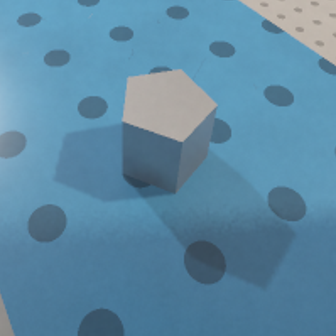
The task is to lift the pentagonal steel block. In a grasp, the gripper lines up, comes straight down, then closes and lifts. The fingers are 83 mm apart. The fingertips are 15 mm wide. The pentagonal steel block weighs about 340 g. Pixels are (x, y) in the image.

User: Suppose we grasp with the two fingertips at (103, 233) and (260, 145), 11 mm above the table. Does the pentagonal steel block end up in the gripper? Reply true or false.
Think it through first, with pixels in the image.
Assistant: Way in: clear.
The fingers overlap it by 26 mm from their tips.
They only catch its edge, so the first finger pushes it aside.
Answer: false
